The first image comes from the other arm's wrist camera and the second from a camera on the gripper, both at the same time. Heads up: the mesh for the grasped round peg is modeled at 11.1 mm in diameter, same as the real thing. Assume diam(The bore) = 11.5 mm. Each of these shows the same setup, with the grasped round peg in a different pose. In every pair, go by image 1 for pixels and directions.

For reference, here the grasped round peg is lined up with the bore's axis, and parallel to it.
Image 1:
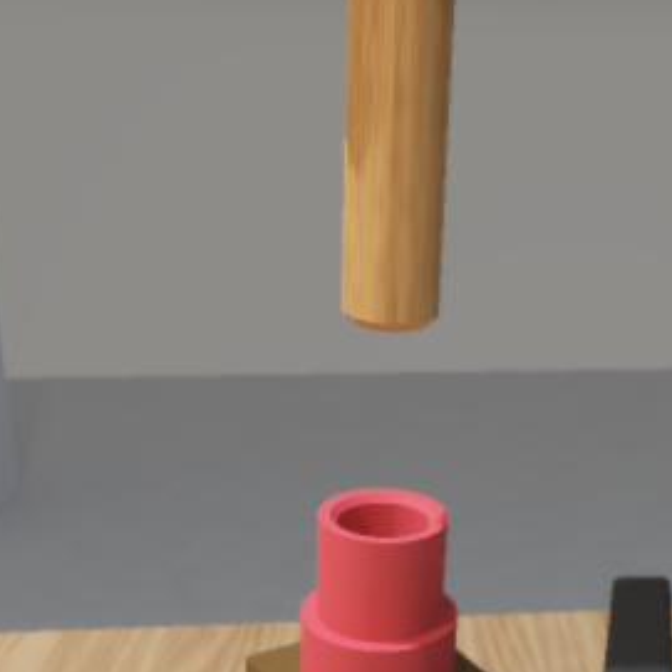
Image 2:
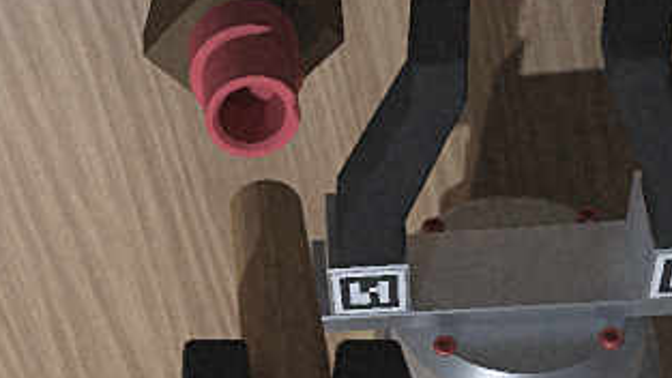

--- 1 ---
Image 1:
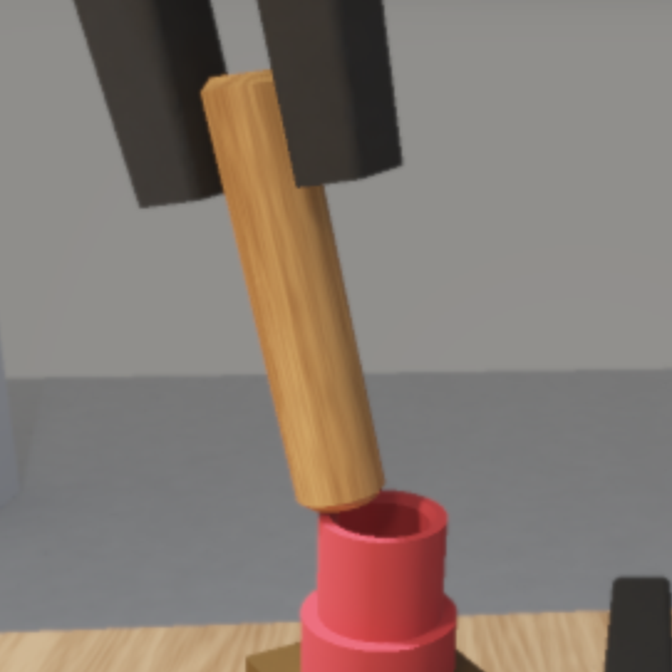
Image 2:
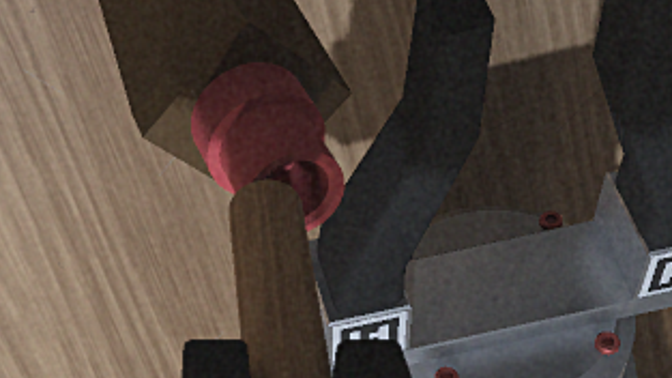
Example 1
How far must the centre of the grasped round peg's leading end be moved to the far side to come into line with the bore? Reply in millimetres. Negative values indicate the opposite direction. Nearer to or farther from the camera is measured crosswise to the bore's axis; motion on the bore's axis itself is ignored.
-1.7
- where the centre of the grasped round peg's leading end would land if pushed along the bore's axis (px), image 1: (343, 508)

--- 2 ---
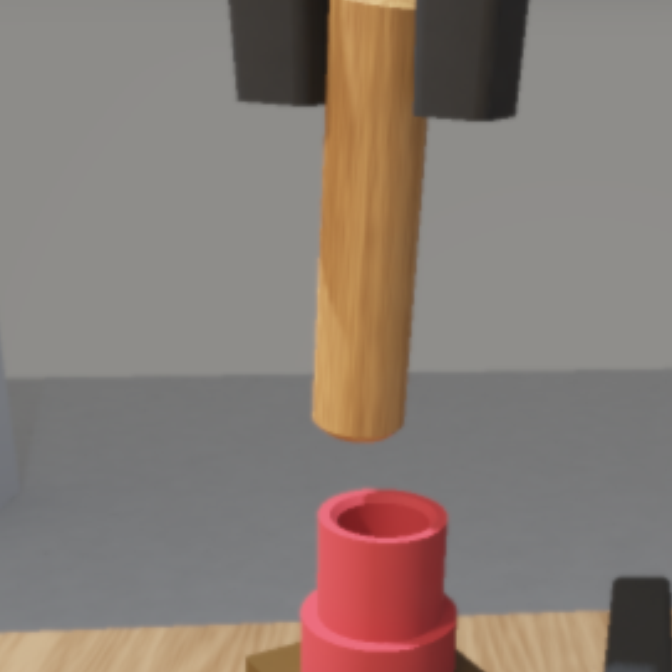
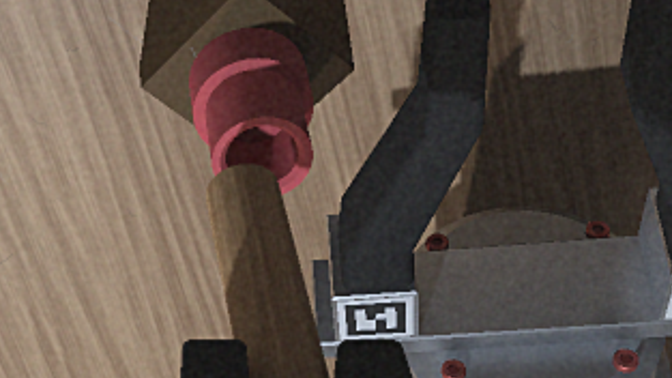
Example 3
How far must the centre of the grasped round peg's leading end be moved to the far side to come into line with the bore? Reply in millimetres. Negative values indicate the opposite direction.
-3.6
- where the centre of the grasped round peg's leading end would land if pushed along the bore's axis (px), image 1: (356, 502)

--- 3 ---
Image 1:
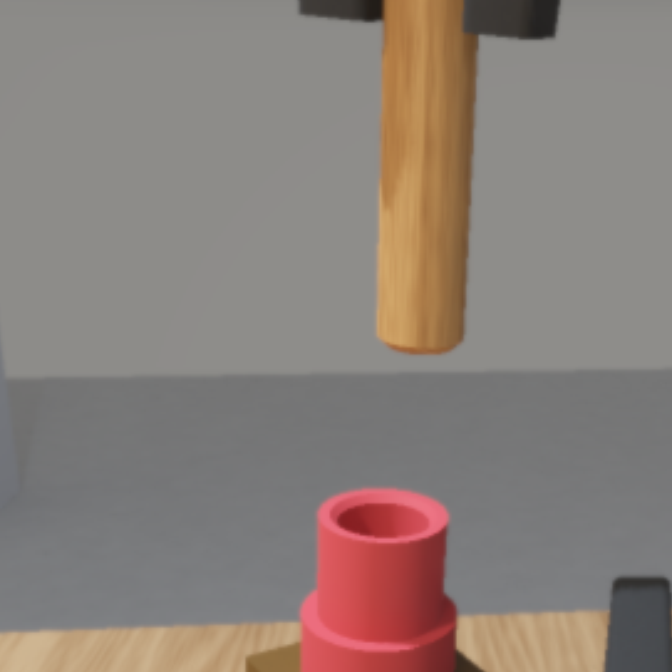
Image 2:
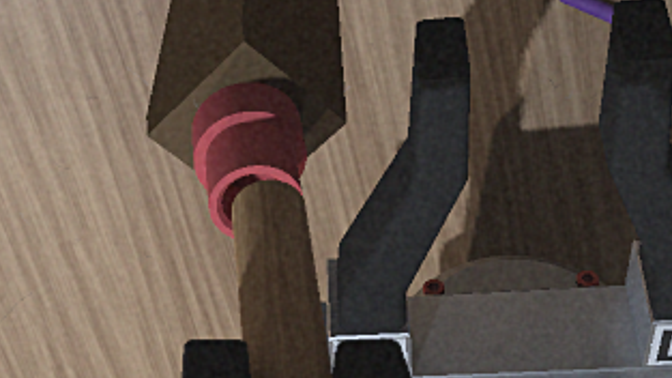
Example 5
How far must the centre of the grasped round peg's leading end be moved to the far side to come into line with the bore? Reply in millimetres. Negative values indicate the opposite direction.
-12.7
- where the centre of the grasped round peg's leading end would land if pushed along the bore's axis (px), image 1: (414, 476)
